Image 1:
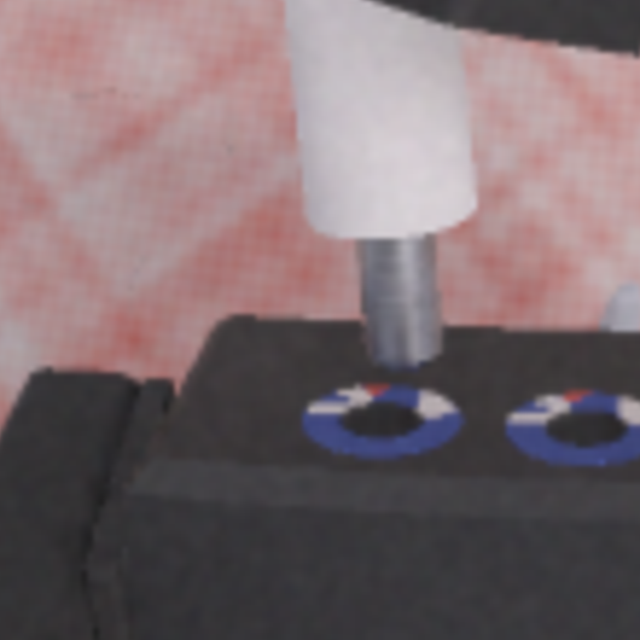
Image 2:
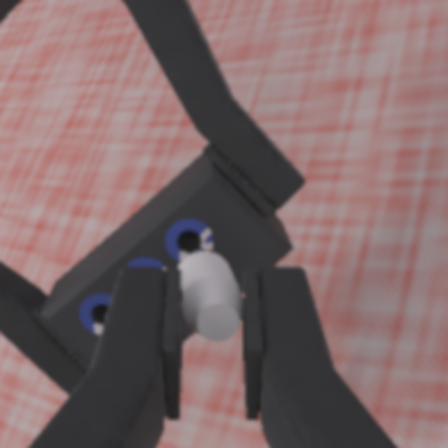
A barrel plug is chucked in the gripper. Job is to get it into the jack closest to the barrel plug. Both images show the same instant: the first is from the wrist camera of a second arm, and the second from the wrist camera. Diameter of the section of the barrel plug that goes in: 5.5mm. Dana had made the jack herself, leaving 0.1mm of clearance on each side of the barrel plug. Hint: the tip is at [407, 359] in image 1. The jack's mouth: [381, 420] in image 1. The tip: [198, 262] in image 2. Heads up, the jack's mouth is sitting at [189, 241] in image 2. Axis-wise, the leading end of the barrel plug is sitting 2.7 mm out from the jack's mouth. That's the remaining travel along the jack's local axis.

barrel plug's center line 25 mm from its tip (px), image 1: [372, 10]
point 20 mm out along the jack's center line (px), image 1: [376, 143]
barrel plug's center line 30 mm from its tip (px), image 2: [213, 308]
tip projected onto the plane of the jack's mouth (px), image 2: [198, 258]
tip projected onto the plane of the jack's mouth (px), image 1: [408, 393]
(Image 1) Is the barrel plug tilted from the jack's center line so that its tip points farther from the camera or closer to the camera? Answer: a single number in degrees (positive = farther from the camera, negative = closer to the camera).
-2
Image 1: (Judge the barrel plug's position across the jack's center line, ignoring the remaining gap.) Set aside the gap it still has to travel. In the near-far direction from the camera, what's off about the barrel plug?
It's too far from the camera.
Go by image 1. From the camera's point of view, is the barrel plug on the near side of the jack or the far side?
The far side.
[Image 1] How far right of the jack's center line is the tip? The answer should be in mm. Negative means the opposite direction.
1.8
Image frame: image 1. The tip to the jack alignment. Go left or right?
left
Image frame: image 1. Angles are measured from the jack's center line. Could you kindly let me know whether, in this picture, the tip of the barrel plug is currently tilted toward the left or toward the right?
The tip is tilted toward the right.
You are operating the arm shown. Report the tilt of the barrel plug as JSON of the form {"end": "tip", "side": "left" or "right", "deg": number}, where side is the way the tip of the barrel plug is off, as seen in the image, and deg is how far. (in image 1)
{"end": "tip", "side": "right", "deg": 5}
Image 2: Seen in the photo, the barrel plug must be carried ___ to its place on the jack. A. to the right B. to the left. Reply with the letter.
B
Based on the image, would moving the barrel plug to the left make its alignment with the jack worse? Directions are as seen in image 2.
No
